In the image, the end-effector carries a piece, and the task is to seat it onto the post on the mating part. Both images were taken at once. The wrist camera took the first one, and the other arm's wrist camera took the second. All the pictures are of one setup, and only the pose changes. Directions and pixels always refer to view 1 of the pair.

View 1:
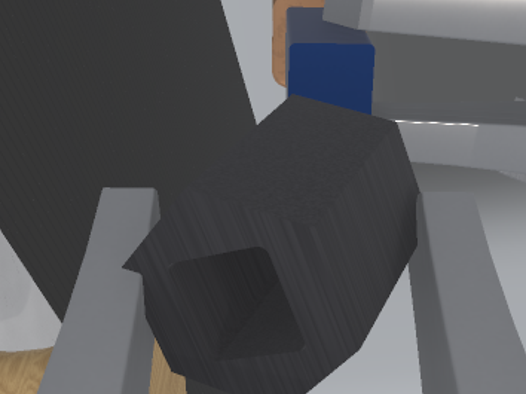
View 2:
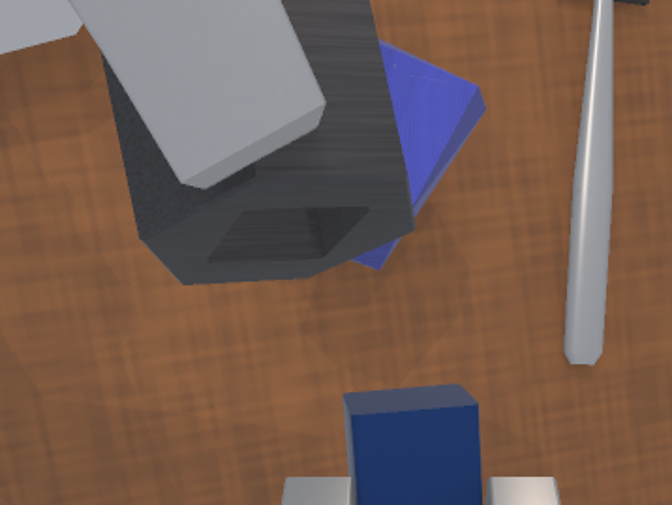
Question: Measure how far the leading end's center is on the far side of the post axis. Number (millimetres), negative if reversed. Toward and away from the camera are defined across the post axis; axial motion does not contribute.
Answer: 10.3
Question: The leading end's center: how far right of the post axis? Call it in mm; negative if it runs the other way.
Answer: -3.1
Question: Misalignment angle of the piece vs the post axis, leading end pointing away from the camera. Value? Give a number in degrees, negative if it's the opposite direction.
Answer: -1
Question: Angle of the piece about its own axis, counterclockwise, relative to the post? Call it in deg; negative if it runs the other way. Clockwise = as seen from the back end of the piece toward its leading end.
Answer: 22
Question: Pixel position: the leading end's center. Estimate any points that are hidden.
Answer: [329, 191]
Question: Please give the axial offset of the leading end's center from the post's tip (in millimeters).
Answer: 16.7

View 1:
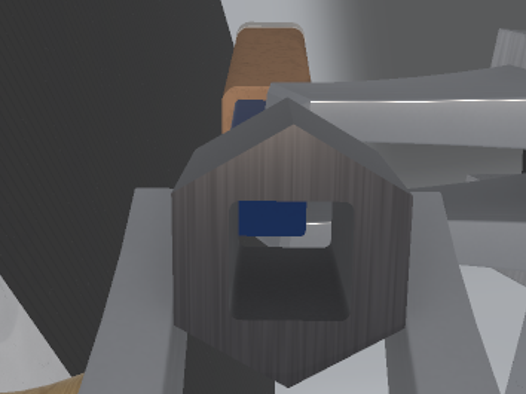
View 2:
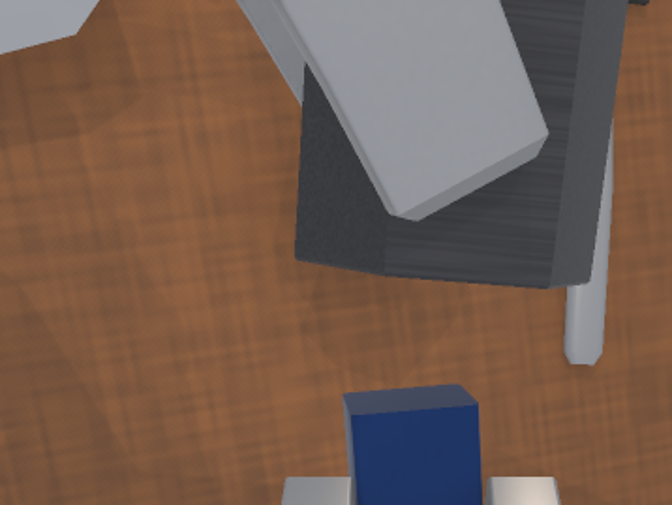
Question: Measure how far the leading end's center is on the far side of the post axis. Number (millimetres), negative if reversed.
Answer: -4.0
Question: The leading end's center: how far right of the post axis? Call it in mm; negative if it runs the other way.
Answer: 2.9
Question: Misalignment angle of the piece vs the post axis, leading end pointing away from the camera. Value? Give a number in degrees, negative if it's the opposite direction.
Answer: 9
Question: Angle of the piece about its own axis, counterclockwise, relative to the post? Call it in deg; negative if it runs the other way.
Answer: 0
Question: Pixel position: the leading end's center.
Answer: [285, 201]
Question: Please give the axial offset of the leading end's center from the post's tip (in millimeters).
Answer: 12.4

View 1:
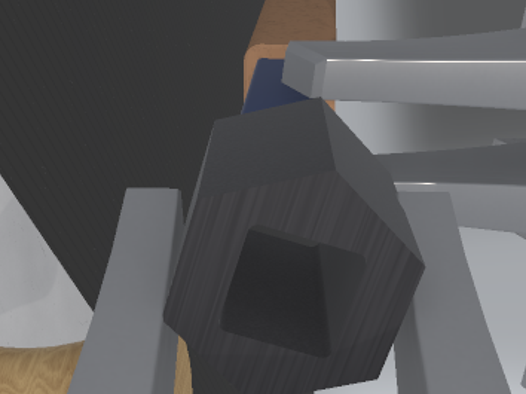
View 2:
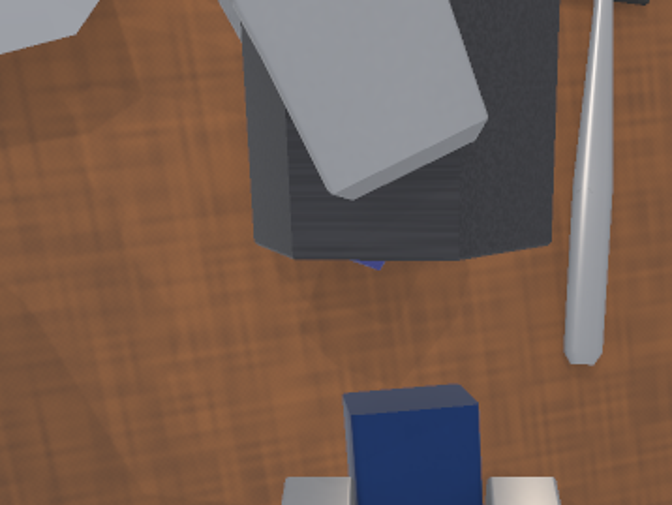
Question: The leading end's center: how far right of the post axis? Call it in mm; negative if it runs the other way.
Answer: 1.9
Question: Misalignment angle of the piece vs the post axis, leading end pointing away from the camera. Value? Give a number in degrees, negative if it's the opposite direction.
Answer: 3
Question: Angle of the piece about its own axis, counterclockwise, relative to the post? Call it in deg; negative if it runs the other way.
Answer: -17
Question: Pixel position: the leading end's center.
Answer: [287, 194]
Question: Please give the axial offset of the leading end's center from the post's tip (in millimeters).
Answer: 15.2

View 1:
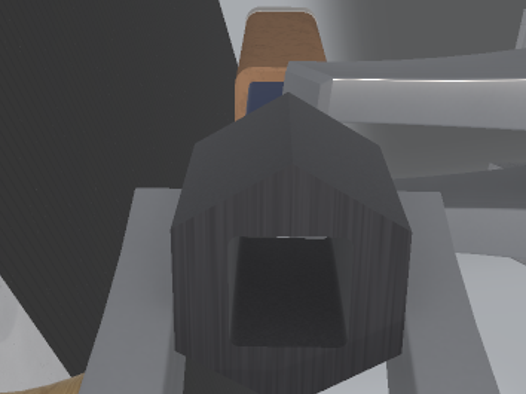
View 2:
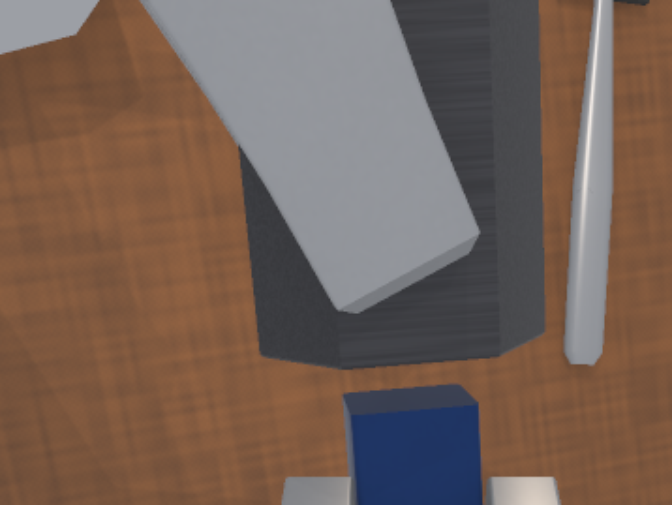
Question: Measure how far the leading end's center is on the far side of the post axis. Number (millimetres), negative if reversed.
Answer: 0.0
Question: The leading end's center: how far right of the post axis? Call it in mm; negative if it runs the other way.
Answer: 0.0
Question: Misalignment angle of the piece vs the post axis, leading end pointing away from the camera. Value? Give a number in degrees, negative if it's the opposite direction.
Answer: 0
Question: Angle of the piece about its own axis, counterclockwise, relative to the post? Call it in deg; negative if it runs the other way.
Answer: 0
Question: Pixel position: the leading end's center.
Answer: [286, 194]
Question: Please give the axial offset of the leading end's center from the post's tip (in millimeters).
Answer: 5.3

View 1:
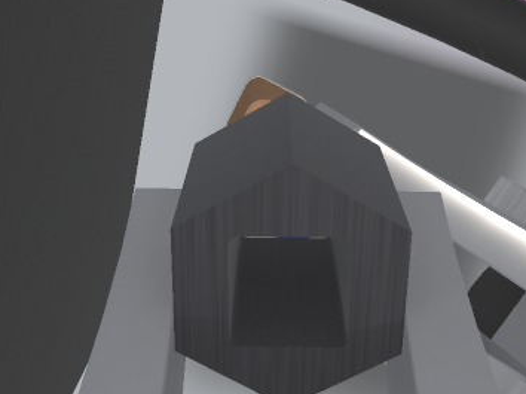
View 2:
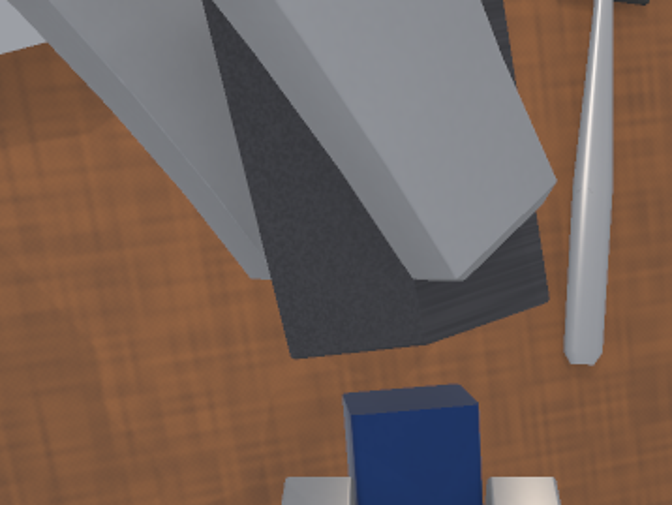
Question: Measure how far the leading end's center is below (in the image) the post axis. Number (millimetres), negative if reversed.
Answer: -1.5
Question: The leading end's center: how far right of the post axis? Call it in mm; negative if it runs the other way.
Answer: -0.1
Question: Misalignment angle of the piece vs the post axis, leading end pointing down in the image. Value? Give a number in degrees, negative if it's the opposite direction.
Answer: -9
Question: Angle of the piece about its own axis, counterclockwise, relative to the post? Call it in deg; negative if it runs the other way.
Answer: 27
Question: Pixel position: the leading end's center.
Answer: [286, 194]
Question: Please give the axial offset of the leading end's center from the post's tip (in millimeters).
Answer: 7.8
